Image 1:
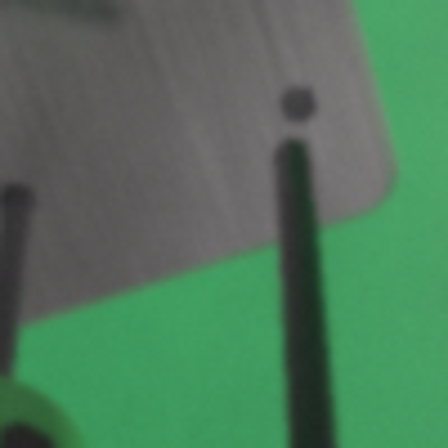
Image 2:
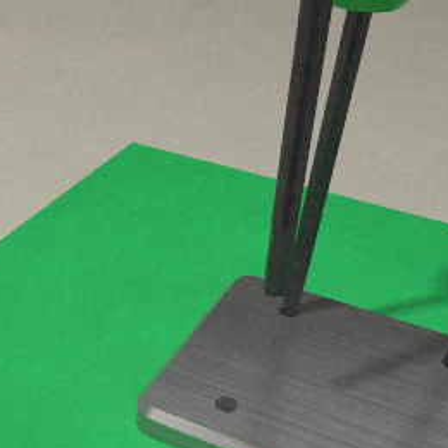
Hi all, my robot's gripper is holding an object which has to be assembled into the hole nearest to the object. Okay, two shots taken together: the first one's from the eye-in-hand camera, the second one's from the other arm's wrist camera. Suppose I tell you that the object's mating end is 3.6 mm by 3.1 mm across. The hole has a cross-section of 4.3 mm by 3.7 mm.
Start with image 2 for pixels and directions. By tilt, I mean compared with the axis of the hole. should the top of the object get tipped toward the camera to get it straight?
yes

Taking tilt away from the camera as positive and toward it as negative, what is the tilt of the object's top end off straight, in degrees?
+6°

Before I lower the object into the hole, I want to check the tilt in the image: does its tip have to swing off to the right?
No

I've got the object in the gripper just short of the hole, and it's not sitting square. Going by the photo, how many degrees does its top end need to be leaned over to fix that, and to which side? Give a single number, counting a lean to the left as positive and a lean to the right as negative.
-3°

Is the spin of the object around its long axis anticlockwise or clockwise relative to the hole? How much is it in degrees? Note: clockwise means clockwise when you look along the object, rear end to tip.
Hard to tell from this view: somewhere between 22° clockwise and 6° anticlockwise. I'd look again from closer, or from another side.
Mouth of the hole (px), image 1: (298, 104)
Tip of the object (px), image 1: (292, 153)
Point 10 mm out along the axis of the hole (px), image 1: (308, 138)
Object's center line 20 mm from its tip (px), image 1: (300, 268)
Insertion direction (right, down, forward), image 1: [-0.06, -0.56, 0.82]
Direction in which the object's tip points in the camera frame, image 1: [0.00, -0.65, 0.76]
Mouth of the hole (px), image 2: (226, 404)
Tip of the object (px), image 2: (274, 293)
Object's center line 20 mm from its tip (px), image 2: (295, 144)
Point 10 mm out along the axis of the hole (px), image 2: (234, 357)
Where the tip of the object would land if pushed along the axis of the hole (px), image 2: (250, 405)
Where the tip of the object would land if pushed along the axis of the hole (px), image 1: (271, 77)
